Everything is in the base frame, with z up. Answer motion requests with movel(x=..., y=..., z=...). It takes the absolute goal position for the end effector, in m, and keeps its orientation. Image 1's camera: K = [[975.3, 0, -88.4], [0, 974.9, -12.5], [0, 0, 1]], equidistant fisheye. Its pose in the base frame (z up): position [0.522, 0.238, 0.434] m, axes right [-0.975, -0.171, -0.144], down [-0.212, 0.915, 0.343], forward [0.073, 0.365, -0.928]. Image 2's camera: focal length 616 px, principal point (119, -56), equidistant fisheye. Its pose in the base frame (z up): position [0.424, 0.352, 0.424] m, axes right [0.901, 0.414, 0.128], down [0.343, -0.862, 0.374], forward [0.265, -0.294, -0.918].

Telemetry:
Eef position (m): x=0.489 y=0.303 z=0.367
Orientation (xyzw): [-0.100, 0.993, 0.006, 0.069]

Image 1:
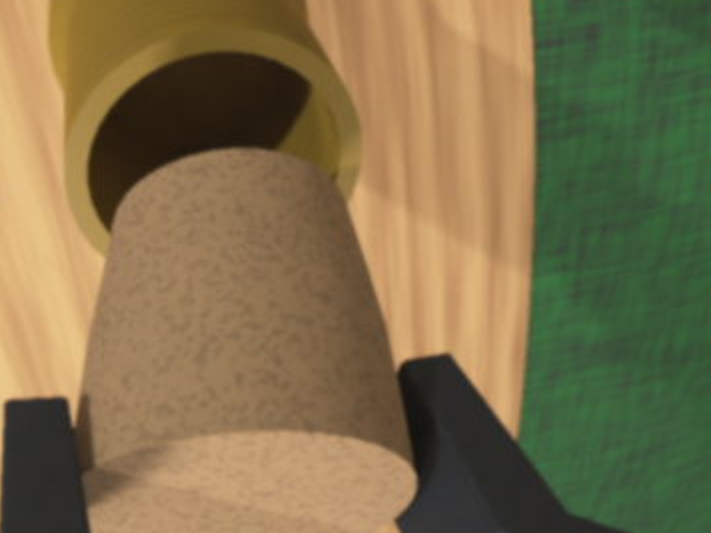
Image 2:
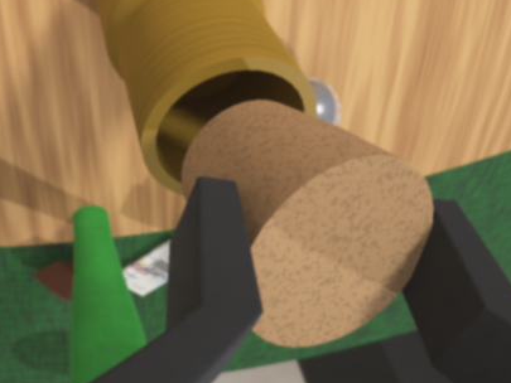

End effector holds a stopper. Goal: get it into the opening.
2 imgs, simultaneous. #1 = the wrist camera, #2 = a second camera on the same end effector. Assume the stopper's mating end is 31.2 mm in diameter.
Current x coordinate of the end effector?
0.489 m
